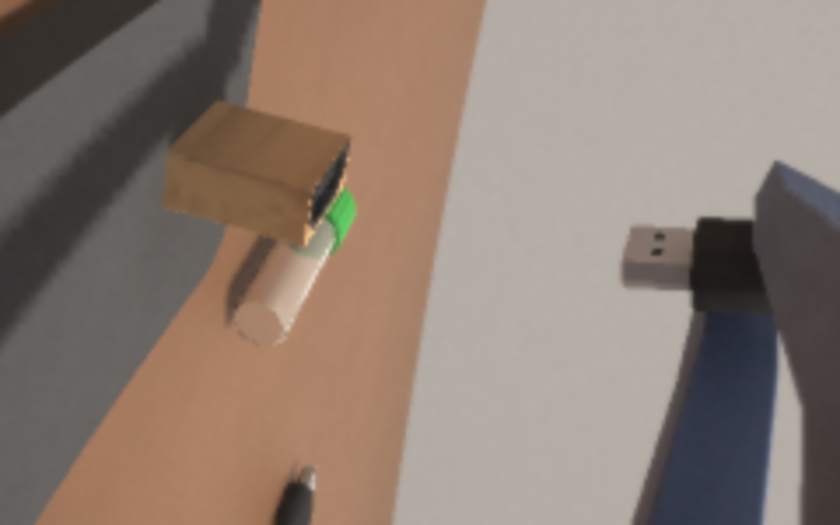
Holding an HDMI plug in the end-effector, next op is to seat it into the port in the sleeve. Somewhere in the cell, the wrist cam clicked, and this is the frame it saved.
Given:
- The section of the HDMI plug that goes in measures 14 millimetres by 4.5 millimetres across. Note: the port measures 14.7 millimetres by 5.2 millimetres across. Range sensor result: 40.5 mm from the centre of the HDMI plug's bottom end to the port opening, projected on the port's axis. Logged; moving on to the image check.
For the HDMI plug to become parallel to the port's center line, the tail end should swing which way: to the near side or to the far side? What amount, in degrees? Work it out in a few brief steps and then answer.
If it were straight, the HDMI plug would be seen about 93° from end-on
It's seen about 86° from end-on
Its tail end leans 93 - 86 = 7° to the near side, so its tip points to the far side
Answer: Far side, 7°

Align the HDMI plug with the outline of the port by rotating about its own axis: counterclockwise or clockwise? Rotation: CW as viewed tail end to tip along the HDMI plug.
Counterclockwise

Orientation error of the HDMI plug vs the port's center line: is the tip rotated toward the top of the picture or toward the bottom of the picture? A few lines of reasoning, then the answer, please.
Tip at [626, 258]
10 mm back along its center line: [701, 262]
If it were straight, that would be at [698, 277]
The difference has a component of 15.0 px toward the top of the picture
At about 7.5 px/mm, that's 15.0 / 7.5 = 2.0 mm
Its tail end leans asin(2.0 / 10) = 12° that way, so its tip points toward the bottom of the picture
Answer: Down
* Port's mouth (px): [328, 189]
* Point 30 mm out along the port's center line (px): [547, 247]
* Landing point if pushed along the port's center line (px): [334, 180]
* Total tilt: 14°
